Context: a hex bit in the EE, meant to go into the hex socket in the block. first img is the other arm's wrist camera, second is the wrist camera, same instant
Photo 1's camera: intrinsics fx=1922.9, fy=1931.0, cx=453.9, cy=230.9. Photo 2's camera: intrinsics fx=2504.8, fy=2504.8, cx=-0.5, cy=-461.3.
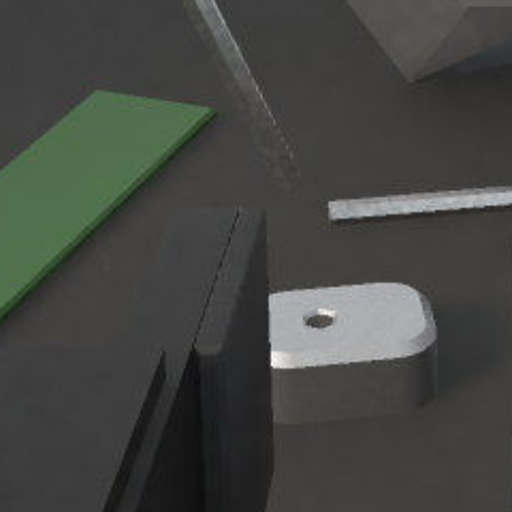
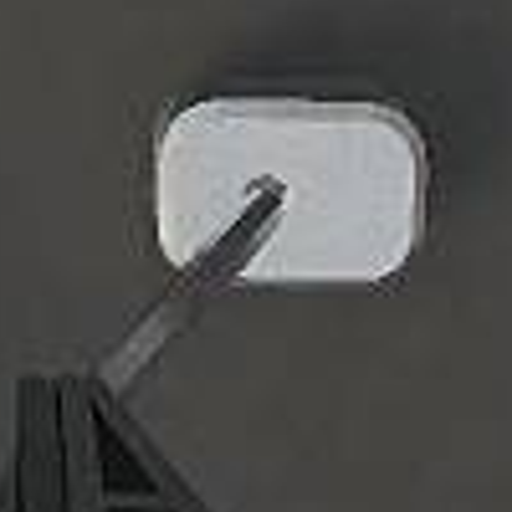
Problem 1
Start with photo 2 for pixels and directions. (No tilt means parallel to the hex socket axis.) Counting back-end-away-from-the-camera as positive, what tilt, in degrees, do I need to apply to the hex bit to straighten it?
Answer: 8 degrees
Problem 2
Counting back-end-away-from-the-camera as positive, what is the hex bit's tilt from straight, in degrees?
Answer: -8 degrees
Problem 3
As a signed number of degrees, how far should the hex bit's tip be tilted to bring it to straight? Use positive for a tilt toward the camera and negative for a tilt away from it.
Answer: +8°
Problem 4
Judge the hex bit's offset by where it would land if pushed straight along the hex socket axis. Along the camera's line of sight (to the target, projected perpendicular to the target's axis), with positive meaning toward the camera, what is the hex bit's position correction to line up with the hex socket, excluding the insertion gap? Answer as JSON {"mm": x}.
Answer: {"mm": -5}
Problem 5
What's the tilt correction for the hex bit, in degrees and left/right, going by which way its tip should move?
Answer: 19° left
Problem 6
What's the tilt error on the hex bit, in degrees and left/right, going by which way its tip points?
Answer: 19° right
